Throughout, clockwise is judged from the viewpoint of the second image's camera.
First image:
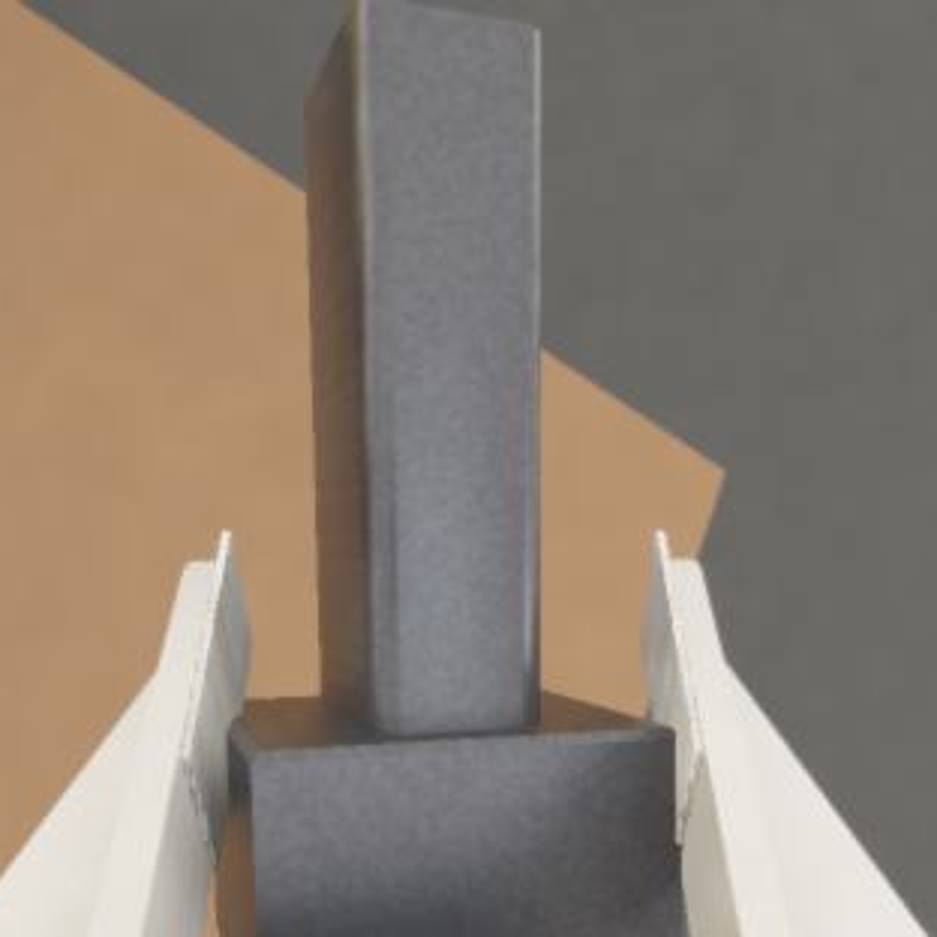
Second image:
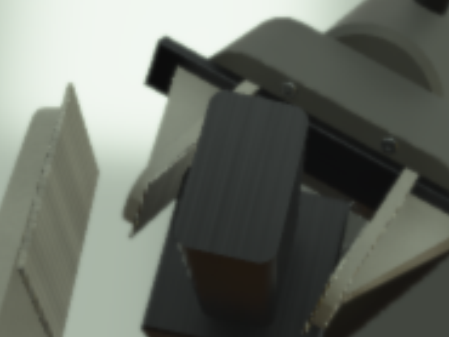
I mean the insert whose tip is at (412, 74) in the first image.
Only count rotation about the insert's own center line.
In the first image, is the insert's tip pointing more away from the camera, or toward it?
Away
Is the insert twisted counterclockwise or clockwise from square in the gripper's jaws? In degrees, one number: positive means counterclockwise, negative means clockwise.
16.9
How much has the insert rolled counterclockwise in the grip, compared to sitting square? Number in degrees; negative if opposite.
16.9
